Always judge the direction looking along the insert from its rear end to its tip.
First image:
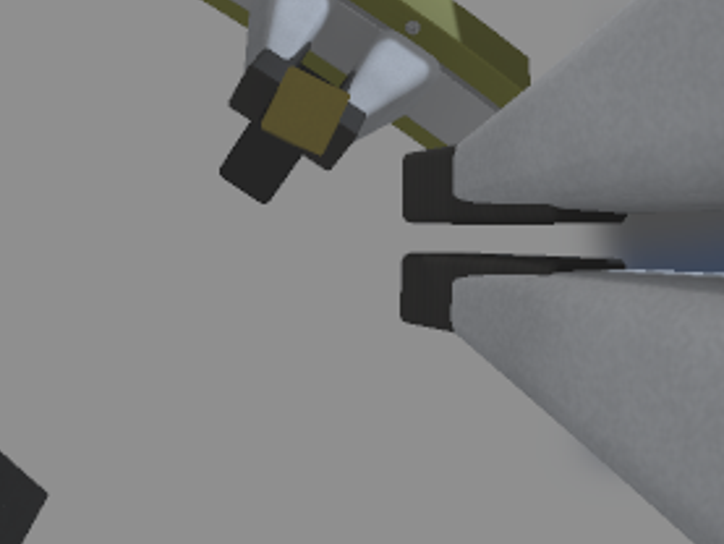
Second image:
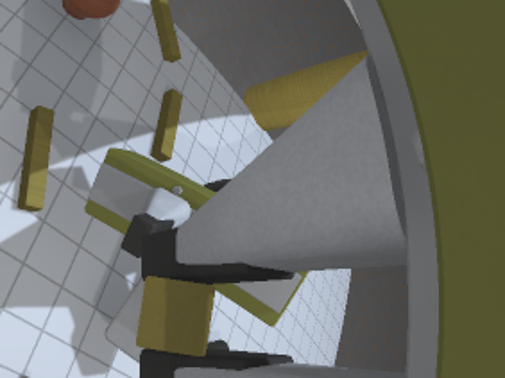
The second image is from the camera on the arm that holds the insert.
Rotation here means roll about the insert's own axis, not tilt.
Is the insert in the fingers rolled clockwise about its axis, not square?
yes
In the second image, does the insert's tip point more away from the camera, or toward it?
away
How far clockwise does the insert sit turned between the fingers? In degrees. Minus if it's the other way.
8
